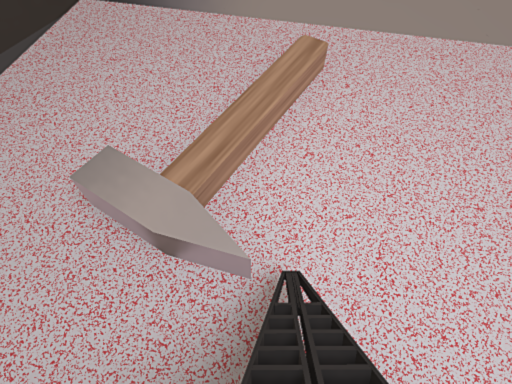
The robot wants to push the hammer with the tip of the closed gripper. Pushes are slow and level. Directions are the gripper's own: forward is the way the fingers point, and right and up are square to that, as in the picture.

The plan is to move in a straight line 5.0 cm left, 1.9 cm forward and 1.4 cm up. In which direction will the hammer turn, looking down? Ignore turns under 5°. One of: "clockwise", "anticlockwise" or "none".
clockwise

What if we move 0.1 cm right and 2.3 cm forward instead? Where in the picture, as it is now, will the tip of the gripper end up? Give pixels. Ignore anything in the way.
(287, 251)
